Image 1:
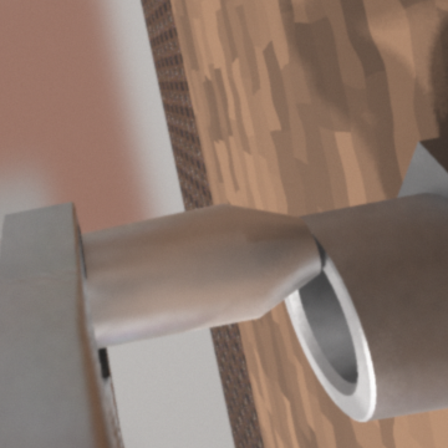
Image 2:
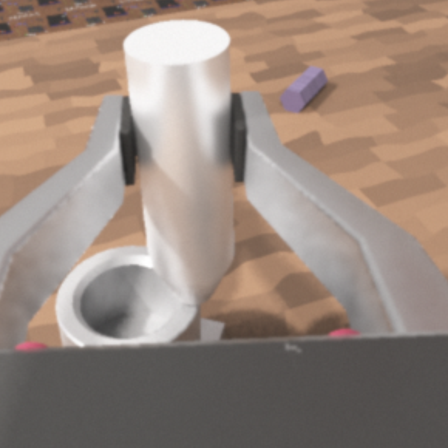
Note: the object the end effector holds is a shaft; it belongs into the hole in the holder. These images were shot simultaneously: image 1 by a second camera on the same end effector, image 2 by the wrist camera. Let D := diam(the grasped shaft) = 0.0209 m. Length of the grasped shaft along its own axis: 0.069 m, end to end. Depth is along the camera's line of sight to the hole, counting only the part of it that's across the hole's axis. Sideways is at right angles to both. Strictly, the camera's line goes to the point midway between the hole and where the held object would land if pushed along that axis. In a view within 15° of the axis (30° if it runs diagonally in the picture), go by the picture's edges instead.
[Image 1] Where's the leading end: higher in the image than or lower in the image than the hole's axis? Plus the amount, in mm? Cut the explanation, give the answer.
12 mm higher
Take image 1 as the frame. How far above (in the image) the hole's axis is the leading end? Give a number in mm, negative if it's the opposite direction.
12
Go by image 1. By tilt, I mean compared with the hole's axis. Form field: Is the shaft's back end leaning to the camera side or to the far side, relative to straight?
The back end leans 2° to the far side.
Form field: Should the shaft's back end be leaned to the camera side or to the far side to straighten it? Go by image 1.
The back end should be leaned 2° to the camera side.
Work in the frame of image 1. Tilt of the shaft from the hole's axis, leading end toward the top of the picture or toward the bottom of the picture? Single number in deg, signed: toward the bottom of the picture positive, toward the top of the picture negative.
-1
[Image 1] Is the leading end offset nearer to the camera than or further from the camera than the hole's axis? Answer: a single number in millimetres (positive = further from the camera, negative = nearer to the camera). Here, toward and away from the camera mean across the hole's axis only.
-12
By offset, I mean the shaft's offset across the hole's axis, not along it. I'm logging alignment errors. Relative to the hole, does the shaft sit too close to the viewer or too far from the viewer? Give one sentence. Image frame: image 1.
It sits too close to the viewer.
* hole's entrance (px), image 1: (315, 313)
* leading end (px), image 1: (306, 244)
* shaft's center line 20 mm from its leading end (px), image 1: (199, 266)
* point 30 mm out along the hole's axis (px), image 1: (164, 339)
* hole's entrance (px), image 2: (128, 294)
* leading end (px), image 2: (194, 289)
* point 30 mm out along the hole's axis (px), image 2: (119, 203)
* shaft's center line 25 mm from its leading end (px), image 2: (188, 213)
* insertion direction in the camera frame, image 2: [0.01, 0.83, 0.55]
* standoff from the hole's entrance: 1 mm
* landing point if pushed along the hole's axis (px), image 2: (194, 292)
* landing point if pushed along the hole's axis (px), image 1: (312, 243)
